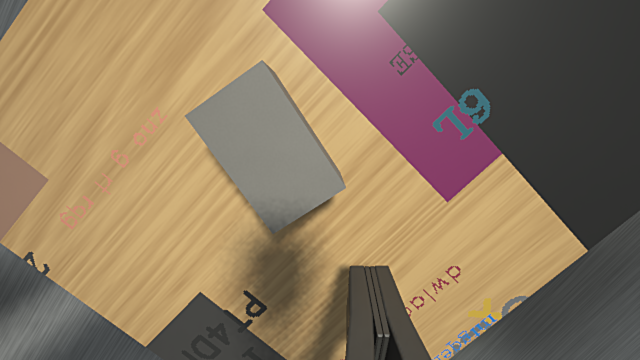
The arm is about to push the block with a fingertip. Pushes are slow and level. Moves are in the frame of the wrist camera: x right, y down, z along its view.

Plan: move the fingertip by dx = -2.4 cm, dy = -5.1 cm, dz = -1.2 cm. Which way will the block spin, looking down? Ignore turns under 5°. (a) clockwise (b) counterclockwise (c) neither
b

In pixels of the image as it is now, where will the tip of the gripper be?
(303, 154)

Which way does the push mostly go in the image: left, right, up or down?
up

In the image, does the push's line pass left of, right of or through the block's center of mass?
Right of it
